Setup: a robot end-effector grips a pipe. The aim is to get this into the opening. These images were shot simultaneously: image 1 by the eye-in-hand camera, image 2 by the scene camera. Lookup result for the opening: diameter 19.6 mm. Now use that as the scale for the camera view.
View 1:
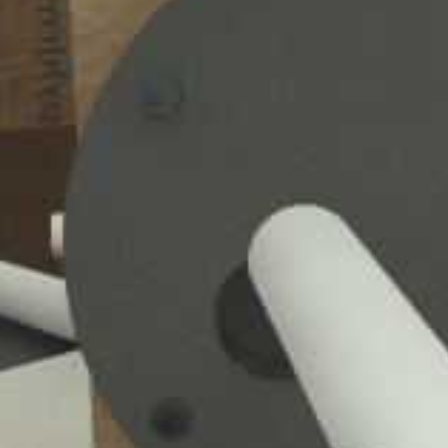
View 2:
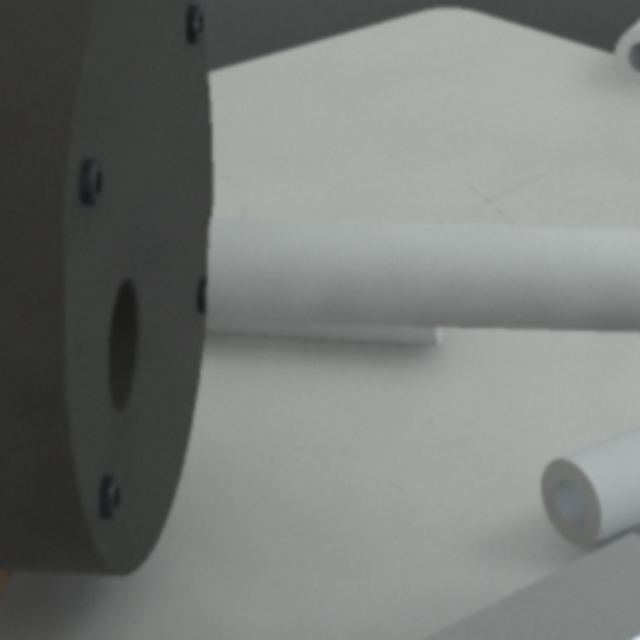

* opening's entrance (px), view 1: [279, 318]
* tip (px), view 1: [303, 259]
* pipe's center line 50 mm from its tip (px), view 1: [378, 379]
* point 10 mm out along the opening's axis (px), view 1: [279, 336]
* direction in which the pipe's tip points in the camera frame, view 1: [-0.15, -0.39, 0.91]
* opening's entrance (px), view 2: [125, 347]
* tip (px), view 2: [209, 269]
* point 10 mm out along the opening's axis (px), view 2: [192, 350]
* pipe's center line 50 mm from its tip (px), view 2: [550, 278]
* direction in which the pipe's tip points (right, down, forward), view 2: [-0.99, -0.03, -0.11]
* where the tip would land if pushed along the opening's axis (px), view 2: [126, 265]
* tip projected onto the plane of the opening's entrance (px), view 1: [302, 242]
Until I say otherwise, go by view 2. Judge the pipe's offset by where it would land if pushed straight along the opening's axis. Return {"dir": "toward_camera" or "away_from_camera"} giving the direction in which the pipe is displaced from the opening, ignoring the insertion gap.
{"dir": "toward_camera"}
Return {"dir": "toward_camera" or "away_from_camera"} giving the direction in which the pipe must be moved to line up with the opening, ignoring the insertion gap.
{"dir": "away_from_camera"}
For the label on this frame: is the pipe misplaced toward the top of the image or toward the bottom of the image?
Top
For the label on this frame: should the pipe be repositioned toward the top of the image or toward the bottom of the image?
Bottom
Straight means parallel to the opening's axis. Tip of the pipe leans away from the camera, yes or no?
No
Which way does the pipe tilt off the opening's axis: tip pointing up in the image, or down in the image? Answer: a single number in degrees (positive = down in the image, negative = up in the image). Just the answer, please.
1.1
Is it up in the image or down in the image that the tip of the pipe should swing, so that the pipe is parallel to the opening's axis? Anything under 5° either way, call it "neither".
neither
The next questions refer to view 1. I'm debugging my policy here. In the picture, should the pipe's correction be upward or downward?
Downward
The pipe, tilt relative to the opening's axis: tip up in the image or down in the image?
up
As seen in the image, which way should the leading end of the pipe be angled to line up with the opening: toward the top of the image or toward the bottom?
bottom
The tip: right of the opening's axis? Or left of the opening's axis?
right
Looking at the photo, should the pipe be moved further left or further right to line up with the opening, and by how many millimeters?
Further left, 3.3 mm
